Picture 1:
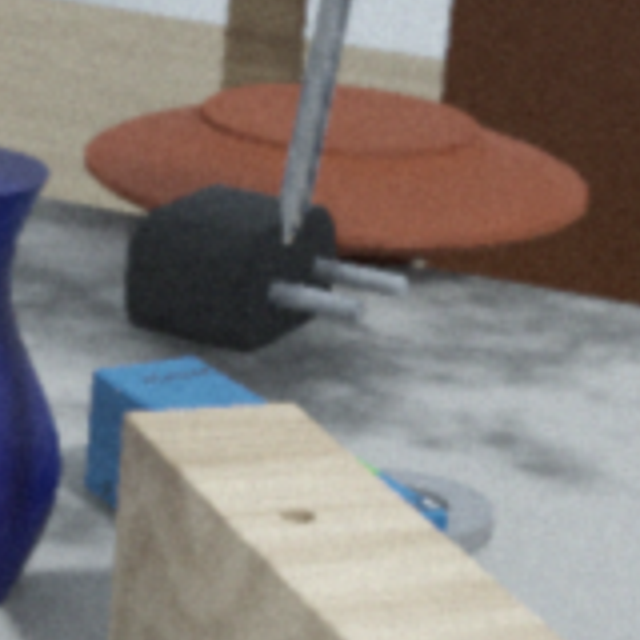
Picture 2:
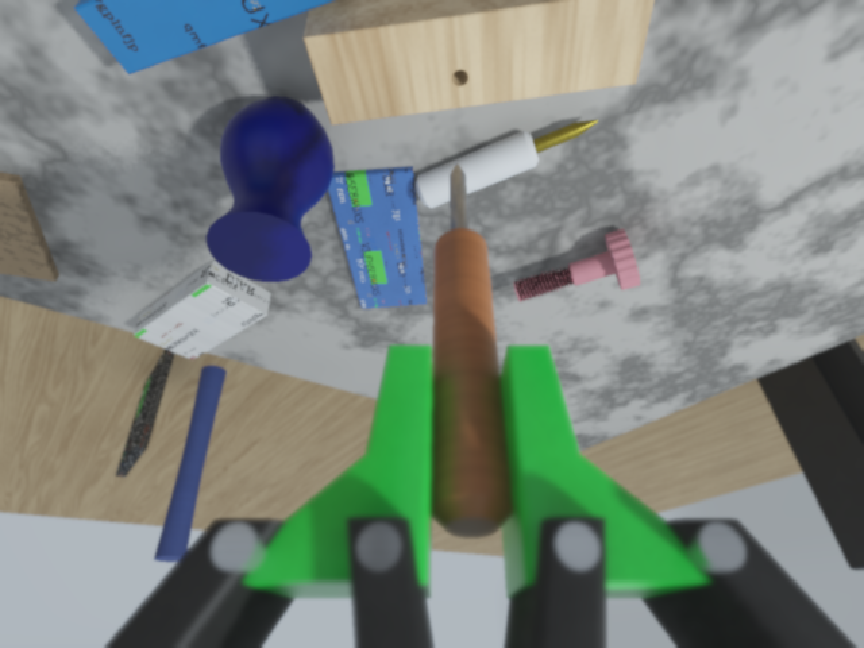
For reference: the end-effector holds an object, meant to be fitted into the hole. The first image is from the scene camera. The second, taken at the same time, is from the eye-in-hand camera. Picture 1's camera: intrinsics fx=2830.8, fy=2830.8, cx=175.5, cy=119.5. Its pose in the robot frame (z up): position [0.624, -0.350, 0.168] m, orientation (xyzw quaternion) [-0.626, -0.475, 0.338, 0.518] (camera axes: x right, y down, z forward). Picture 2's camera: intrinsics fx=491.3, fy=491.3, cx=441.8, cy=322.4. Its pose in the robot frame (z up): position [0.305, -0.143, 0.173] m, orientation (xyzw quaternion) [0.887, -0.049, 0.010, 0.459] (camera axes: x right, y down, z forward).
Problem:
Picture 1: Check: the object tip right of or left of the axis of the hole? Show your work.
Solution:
Tip at (286, 243), hole at (297, 516)
Gap along the axis ≈ 34.9 mm
Pushed straight in, it lands at (265, 506)
Its miss has a component of 32.9 px left
Scale that way ≈ 7.87 px/mm
Offset = 32.9 / 7.87 = 4.2 mm
=> Left
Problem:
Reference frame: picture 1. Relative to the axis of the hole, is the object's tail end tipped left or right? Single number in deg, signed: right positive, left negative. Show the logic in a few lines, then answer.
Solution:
Tip at (286, 243)
20 mm back along its center line: (318, 87)
If it were straight, that would be at (299, 88)
The difference has a component of 18.8 px right
At about 8.1 px/mm, that's 18.8 / 8.1 = 2.3 mm
Its tail end leans asin(2.3 / 20) = 7° that way, so its tip points left
=> 7
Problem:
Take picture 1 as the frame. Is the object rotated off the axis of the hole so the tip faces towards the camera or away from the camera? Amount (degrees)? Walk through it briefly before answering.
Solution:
If it were straight, the object would be seen about 74° from end-on
It's seen about 80° from end-on
Its tail end leans 80 - 74 = 6° away from the camera, so its tip points towards the camera
=> Towards, 6°
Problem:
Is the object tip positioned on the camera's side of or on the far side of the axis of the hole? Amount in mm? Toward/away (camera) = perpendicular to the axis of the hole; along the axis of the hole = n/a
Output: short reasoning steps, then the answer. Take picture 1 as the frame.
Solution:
Picture 1: tip at (286, 243), hole at (297, 516)
Picture 2: tip at (457, 164), hole at (460, 78)
Let g be the gap along the axis, d the offset away from picture 1's camera, and s the offset to the right in picture 1
s ≈ -4.2 mm
In picture 1 it looks 33.4 mm out along the axis: 0.93 g + 0.36 d = 33.4
In picture 2 it looks -4.2 mm across the axis (right is positive): -0.88 d + 0.48 s = -4.2
Solving: g = 35.0 mm, d = 2.5 mm
=> Far side, 2.5 mm
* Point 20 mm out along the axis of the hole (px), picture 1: (310, 366)
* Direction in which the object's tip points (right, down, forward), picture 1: [-0.19, 0.97, 0.14]
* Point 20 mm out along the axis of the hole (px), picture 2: (466, 118)
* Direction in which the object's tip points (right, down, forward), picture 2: [0.00, -0.72, 0.69]
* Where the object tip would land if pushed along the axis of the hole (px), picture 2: (447, 89)
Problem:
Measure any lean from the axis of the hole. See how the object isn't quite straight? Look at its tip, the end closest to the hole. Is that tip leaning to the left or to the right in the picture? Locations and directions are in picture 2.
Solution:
Right
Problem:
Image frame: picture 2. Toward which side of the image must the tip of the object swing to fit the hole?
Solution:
Left
